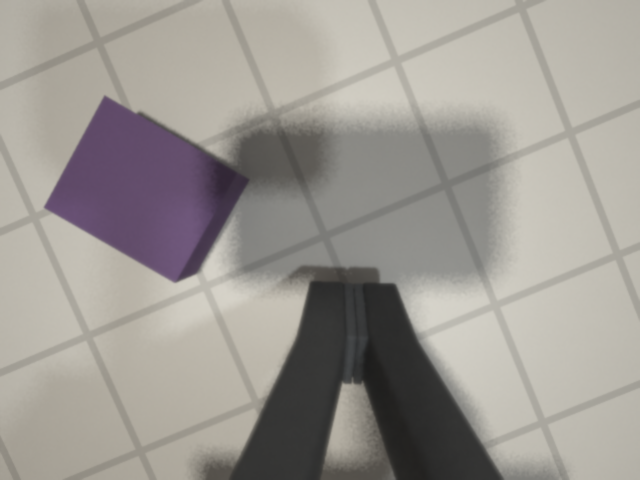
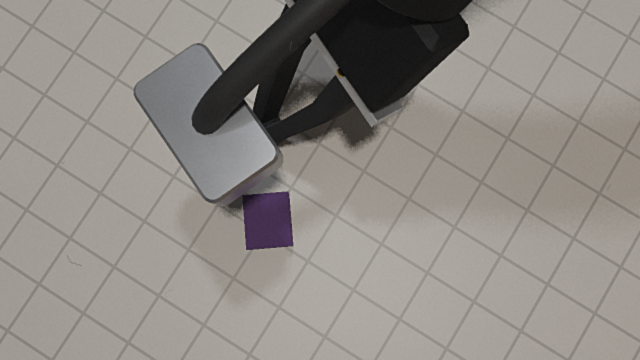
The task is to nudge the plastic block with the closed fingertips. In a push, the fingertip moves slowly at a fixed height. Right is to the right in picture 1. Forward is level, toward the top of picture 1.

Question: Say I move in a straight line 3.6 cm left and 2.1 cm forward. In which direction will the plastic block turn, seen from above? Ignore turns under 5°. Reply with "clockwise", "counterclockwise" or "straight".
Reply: straight
